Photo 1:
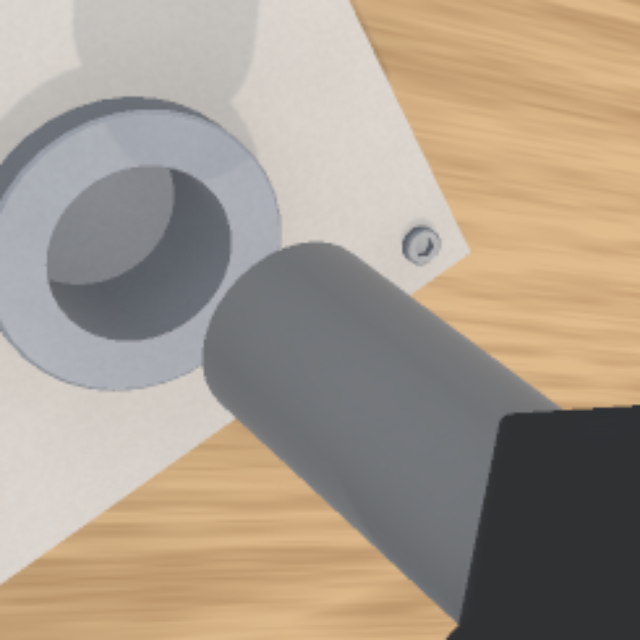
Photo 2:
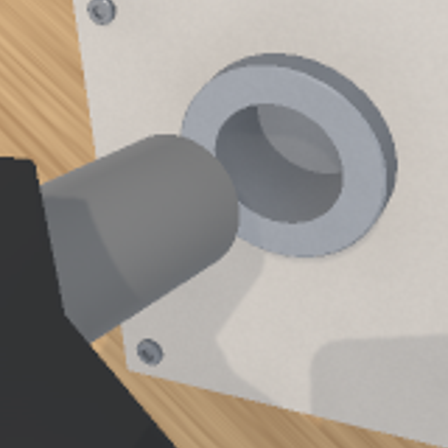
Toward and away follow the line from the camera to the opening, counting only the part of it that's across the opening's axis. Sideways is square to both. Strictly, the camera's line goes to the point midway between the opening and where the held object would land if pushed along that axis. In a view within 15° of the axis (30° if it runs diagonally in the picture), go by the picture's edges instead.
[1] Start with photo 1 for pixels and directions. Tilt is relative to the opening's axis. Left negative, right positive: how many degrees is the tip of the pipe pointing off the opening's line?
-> -7°
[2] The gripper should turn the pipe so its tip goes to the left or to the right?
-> So the tip goes to the right.
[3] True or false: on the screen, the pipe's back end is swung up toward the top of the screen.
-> False
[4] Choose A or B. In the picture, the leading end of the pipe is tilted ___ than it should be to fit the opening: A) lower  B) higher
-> B
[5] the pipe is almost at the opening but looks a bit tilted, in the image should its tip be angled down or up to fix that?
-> its tip should be angled down.
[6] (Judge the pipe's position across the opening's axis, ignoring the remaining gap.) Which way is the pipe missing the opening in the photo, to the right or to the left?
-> It's missing it to the right.
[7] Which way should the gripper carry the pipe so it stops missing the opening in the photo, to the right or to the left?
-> It should carry it to the left.
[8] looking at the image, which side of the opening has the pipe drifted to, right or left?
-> right
